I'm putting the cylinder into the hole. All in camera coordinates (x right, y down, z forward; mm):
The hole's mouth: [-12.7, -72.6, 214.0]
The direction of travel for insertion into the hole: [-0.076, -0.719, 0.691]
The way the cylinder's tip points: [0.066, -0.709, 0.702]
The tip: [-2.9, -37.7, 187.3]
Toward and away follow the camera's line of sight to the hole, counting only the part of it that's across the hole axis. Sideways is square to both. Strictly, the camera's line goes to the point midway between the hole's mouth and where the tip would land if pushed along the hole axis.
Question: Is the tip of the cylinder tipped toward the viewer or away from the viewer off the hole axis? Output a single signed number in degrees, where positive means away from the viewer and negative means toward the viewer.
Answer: 1

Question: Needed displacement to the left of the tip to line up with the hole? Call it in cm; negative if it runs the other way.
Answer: 0.62

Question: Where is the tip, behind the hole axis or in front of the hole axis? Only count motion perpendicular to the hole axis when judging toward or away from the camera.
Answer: behind

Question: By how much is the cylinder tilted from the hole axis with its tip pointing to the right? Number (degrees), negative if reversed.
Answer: 8
